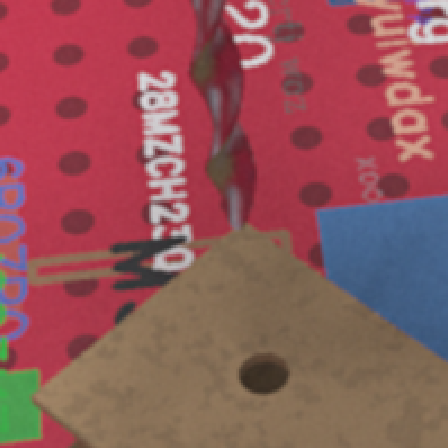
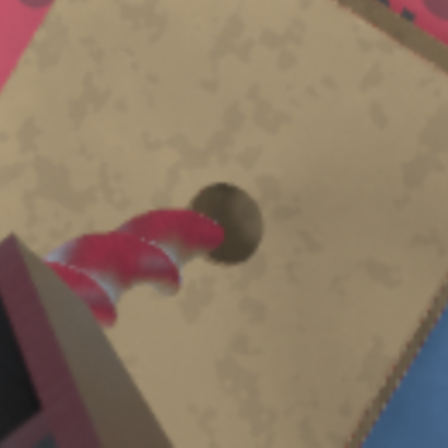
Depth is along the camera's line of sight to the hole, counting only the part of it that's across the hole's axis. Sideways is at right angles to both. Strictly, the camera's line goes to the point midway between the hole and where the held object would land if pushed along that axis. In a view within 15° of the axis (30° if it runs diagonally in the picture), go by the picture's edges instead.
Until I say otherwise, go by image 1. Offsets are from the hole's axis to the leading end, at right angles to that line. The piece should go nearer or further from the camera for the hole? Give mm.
Nearer, 4.9 mm.
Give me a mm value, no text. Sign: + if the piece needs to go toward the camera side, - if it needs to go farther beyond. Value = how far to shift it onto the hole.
4.9
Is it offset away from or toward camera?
Away
